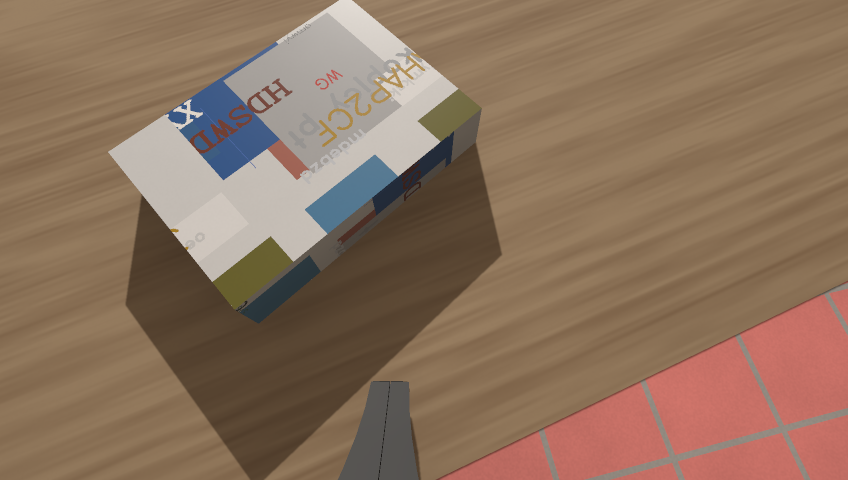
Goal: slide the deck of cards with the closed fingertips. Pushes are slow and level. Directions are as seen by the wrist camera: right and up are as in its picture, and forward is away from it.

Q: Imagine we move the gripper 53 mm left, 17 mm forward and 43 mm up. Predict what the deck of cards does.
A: It slides, and turns clockwise by about 25° (seen from above).

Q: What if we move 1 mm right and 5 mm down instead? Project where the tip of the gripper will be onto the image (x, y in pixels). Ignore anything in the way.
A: [394, 405]

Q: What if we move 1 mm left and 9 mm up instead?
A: [387, 358]
